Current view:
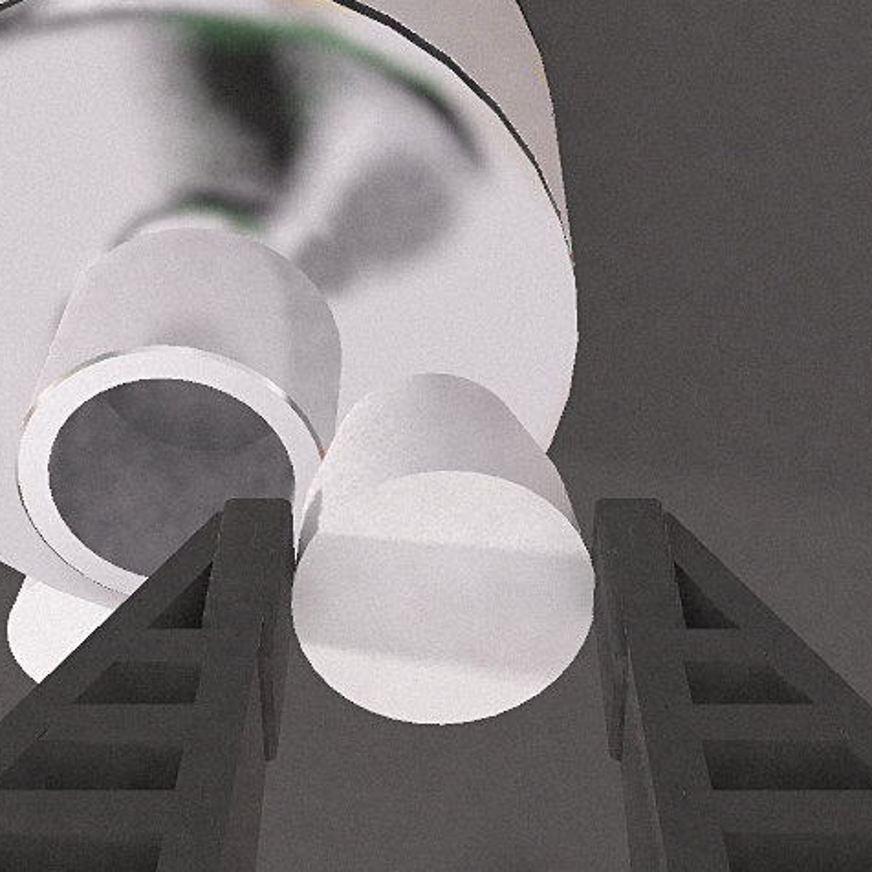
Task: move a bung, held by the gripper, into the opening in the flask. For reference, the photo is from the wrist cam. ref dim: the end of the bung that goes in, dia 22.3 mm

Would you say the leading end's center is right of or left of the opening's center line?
right

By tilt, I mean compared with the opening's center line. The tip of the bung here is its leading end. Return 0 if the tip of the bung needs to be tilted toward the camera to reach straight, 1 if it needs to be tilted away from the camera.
0

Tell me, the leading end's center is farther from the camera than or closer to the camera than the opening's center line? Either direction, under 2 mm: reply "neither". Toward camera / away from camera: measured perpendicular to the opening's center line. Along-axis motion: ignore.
closer

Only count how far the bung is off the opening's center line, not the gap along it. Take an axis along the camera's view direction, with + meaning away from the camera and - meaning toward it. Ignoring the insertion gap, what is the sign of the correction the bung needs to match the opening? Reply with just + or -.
+

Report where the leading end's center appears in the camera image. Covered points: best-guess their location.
[429, 459]

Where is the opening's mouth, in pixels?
[172, 483]

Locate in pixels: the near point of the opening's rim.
[180, 379]

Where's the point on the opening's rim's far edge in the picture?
[164, 580]

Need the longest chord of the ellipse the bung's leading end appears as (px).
193 px

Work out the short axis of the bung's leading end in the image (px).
167 px

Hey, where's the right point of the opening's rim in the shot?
[294, 498]

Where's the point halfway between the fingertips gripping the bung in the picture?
[443, 545]

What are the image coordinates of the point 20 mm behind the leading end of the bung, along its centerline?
[442, 585]

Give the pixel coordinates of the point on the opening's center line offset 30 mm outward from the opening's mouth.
[121, 704]

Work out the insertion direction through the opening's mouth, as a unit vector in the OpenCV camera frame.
[0.00, -0.55, 0.84]

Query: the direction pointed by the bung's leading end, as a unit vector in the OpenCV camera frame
[-0.06, -0.48, 0.87]

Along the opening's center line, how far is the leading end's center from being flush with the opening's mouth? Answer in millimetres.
3 mm

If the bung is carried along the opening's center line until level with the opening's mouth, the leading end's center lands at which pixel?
[429, 438]

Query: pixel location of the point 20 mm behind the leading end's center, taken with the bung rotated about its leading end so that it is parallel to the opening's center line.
[427, 600]
